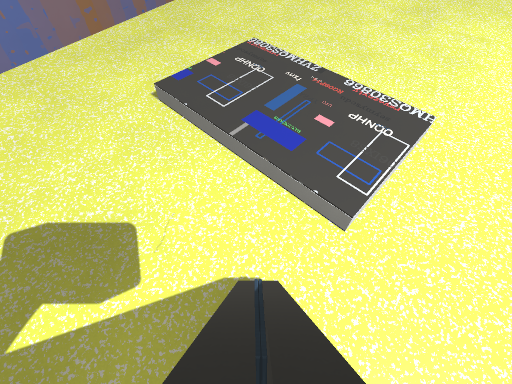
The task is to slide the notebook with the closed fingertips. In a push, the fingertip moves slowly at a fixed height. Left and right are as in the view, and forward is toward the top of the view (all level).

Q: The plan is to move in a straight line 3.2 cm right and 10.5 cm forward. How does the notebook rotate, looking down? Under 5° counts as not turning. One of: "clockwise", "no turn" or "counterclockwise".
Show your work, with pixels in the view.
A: The push goes from (257, 291) to (308, 120).
In the view, it goes mostly up.
The center of mass is at (287, 108).
The push's line passes right of the center of mass.
Pushing up, right of the center of mass, turns it counterclockwise.
Answer: counterclockwise

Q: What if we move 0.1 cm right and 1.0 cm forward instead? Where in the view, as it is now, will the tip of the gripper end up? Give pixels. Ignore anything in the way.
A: (259, 267)

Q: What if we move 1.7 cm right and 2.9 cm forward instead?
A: (294, 226)

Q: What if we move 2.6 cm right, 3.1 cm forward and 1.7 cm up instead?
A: (322, 201)
